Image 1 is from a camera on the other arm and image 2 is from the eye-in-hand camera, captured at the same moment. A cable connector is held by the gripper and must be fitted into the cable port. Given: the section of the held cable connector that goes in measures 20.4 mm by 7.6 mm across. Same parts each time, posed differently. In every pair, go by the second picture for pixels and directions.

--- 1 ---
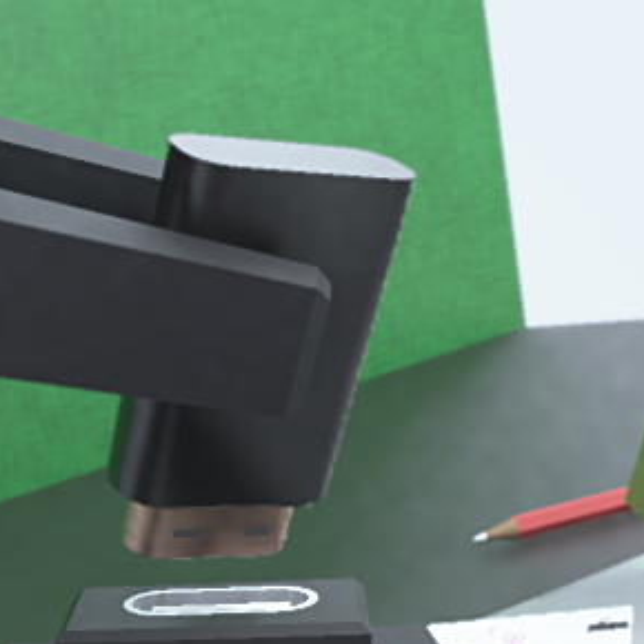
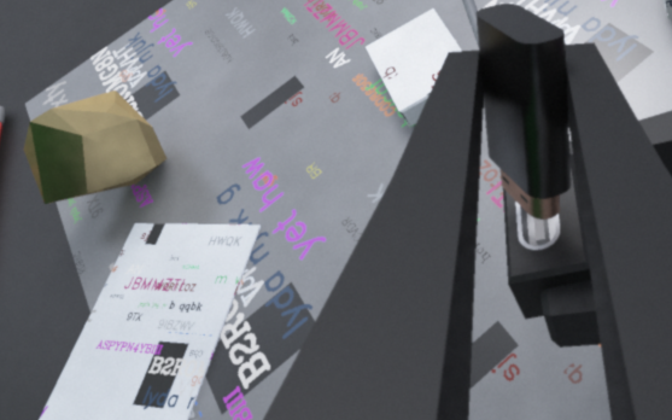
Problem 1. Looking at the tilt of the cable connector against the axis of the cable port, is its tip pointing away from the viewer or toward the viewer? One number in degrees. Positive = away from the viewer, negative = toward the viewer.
-12.5
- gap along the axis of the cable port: 7.3 mm

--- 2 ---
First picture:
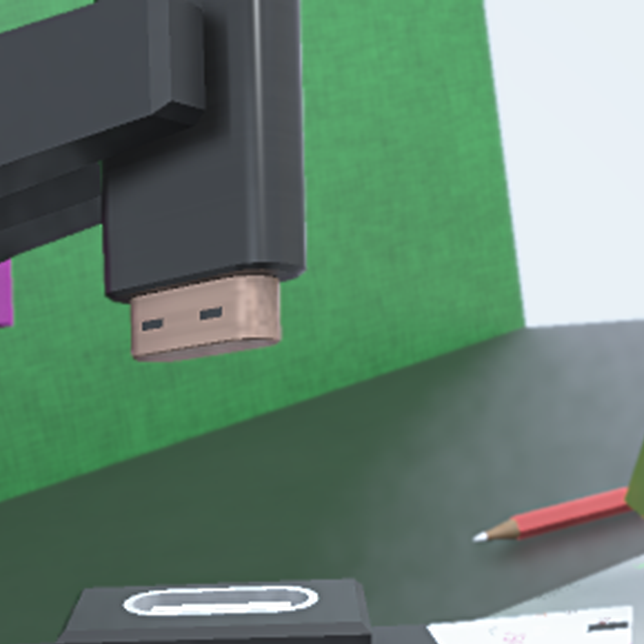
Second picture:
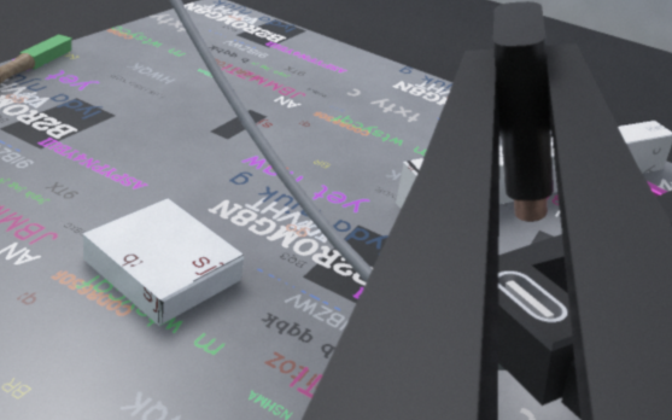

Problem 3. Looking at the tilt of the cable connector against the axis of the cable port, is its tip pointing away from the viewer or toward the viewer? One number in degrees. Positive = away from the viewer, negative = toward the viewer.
9.9
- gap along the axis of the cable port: 28.7 mm

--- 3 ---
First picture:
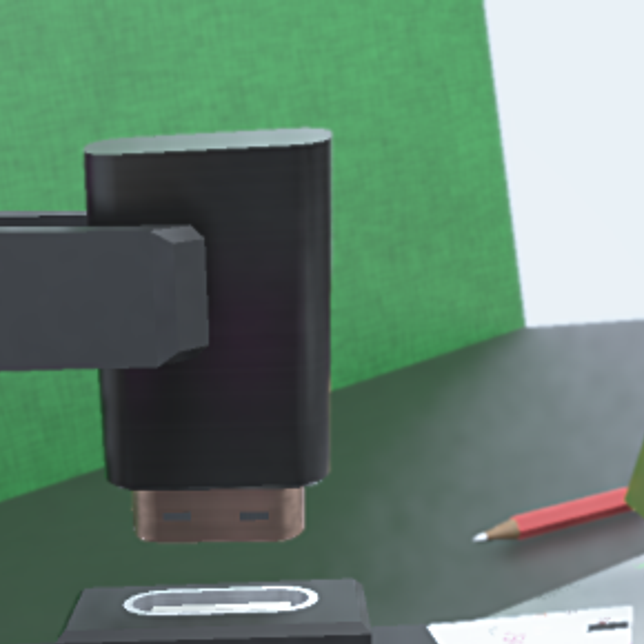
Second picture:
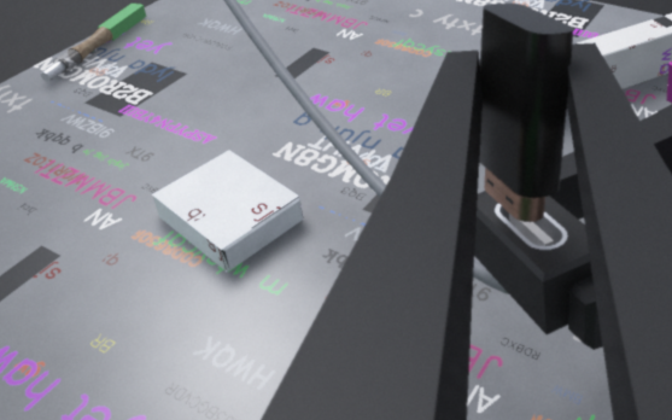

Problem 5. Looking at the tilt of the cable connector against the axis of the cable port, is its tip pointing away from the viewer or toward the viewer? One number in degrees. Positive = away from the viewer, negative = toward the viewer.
-5.8
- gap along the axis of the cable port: 7.6 mm
